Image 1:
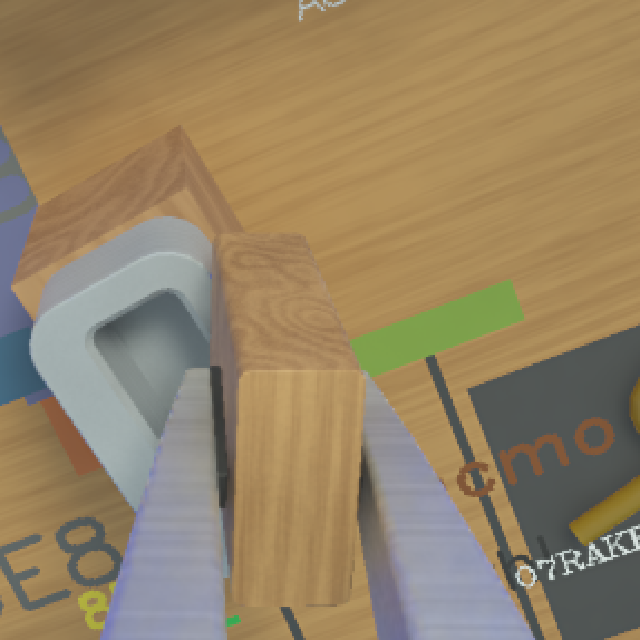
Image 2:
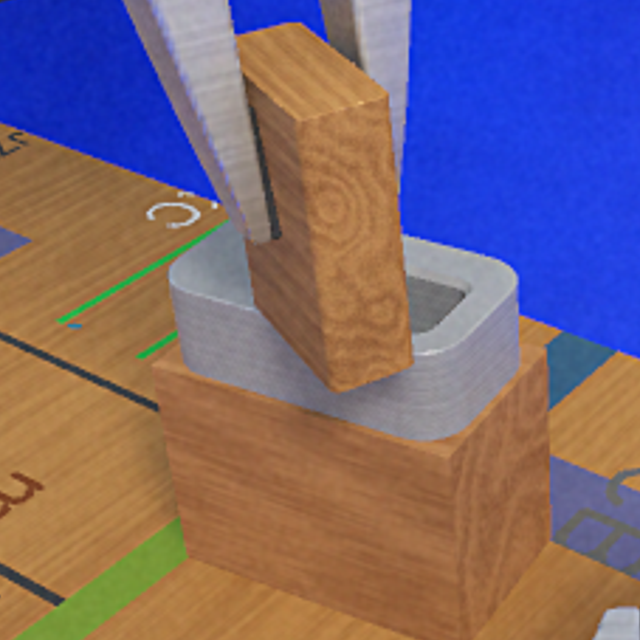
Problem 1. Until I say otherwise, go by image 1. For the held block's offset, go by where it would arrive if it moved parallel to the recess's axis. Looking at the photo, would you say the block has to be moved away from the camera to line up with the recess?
Yes

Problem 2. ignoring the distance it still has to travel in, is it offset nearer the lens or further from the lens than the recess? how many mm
nearer the lens, 12.7 mm

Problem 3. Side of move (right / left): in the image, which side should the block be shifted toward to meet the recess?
Left

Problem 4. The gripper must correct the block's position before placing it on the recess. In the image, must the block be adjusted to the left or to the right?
To the left

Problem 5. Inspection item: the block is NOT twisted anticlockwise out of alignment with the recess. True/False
True

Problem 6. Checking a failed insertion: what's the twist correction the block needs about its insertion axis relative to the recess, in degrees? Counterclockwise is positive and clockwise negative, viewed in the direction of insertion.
31°

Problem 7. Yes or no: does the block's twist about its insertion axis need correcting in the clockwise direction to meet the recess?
No
